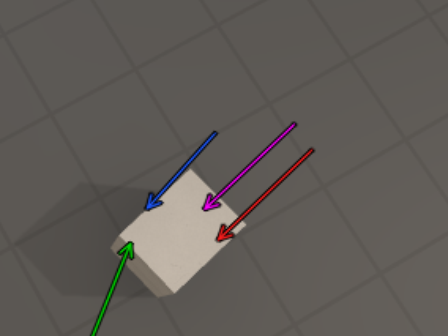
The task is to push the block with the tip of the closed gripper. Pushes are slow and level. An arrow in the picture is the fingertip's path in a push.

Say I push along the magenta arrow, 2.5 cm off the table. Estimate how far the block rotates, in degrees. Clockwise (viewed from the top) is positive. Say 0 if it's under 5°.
0
